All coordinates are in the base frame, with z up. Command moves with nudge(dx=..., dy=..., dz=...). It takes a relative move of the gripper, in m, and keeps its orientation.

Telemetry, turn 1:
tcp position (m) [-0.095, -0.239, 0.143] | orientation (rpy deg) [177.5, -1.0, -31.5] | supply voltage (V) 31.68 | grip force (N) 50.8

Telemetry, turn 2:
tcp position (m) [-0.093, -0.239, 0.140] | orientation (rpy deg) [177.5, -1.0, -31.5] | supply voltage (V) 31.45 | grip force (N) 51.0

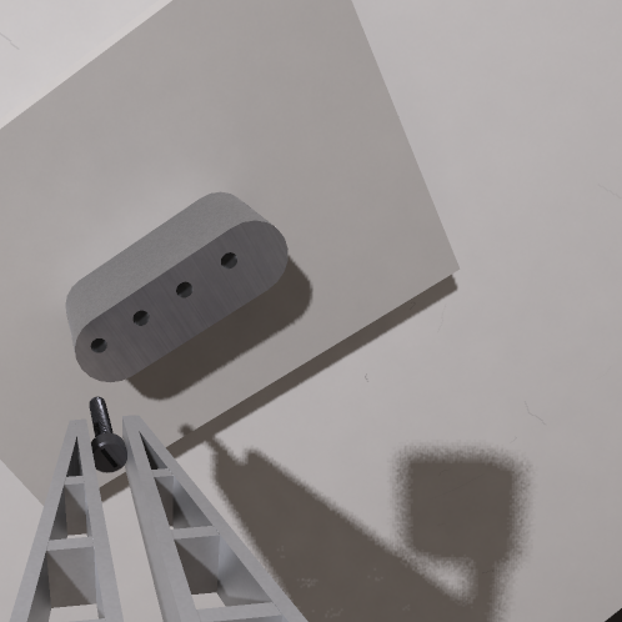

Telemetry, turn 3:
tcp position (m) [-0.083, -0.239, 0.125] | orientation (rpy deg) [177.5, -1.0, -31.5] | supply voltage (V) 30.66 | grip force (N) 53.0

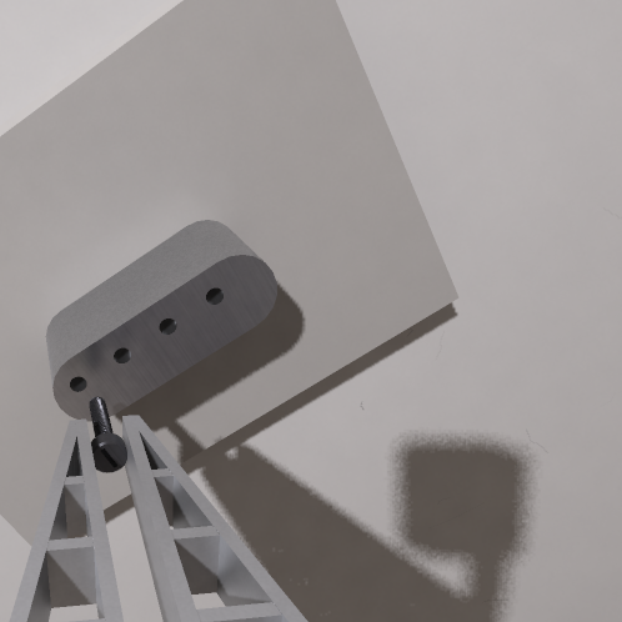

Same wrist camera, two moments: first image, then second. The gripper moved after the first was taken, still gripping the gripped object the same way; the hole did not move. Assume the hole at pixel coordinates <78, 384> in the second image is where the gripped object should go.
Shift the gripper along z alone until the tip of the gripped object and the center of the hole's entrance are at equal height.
nudge(dx=0.000, dy=0.000, dz=-0.012)

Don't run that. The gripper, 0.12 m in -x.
nudge(dx=-0.120, dy=0.000, dz=0.000)

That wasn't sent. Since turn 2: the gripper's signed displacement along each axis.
[0.010, 0.000, -0.015]
